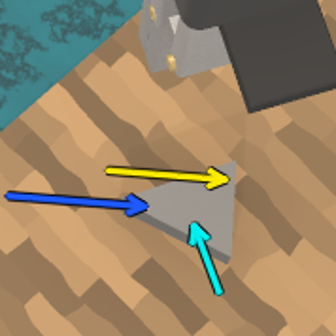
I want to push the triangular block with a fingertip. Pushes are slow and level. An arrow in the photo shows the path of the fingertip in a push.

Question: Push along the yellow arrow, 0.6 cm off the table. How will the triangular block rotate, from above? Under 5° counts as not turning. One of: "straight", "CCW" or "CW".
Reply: CW
